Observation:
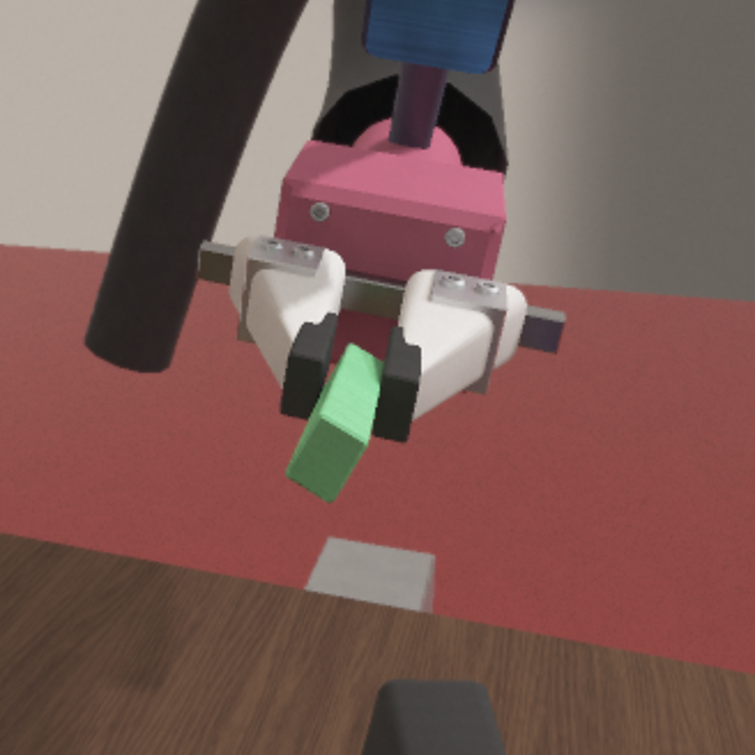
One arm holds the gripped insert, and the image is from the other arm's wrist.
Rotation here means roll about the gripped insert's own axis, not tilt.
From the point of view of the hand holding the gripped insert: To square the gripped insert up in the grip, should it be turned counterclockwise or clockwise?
clockwise
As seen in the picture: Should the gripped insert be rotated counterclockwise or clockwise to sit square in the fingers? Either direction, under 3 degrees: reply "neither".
counterclockwise
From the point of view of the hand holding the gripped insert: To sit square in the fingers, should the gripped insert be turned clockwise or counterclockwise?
clockwise
